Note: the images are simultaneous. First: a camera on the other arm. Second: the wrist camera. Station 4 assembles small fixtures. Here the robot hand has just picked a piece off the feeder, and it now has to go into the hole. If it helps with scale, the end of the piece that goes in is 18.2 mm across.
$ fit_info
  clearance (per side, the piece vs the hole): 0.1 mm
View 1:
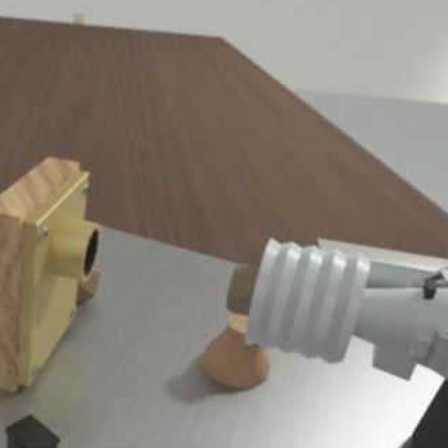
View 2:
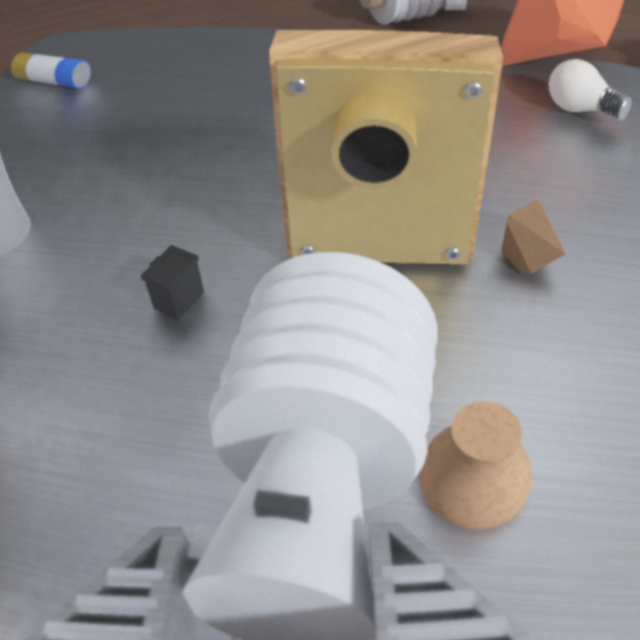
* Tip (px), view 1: (232, 287)
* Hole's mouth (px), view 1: (91, 252)
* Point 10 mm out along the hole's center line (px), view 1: (115, 258)
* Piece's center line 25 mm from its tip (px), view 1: (304, 301)
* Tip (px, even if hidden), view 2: (349, 298)
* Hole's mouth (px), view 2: (374, 155)
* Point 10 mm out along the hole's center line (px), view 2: (373, 176)
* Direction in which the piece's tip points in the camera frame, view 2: [0.08, -0.70, 0.71]
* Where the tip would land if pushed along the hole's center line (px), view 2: (358, 150)
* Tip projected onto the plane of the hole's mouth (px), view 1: (88, 254)
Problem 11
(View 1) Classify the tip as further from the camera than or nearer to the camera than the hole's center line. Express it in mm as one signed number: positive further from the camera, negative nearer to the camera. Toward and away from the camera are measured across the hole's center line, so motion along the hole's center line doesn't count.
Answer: -4.4
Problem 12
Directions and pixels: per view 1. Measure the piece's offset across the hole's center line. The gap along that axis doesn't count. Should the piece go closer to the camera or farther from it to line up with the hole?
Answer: Farther
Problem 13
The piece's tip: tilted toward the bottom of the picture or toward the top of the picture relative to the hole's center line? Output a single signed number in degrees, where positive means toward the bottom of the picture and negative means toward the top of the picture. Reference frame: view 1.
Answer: +2
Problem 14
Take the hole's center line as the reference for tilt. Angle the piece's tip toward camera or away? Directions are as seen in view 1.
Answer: toward
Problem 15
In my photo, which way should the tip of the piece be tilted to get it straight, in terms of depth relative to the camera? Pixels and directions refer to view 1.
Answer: Toward the camera
